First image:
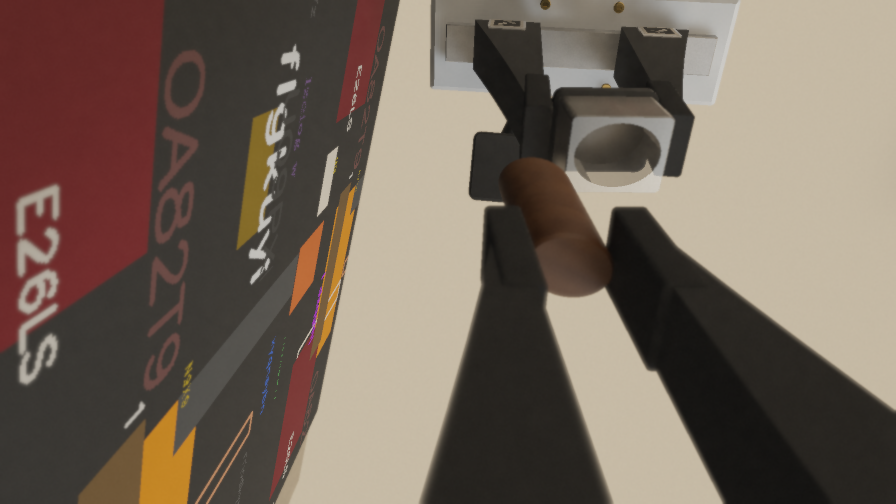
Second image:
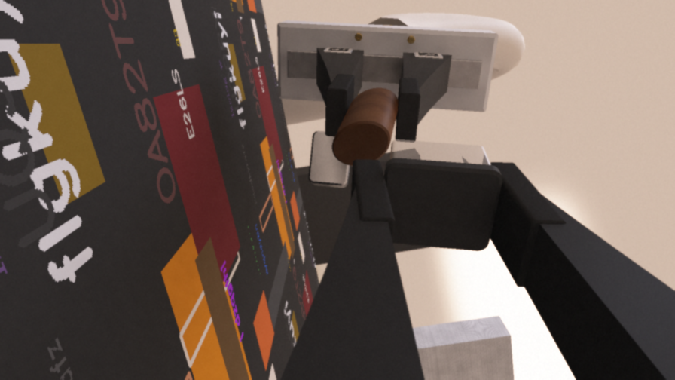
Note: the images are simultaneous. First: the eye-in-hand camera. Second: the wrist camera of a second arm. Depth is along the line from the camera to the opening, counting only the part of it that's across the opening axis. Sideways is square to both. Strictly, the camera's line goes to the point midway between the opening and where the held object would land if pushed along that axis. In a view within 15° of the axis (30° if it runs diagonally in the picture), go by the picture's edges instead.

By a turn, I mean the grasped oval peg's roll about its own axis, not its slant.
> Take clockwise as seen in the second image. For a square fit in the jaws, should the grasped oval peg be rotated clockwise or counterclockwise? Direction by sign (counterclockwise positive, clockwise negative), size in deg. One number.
-30
